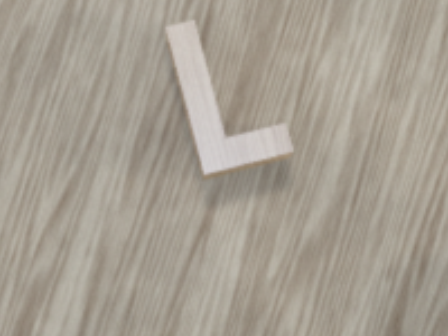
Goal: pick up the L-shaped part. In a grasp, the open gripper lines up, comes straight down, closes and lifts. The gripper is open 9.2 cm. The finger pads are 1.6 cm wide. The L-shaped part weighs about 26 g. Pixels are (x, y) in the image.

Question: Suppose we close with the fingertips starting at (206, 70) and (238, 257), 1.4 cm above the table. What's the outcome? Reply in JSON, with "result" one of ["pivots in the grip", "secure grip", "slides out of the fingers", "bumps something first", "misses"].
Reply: {"result": "bumps something first"}
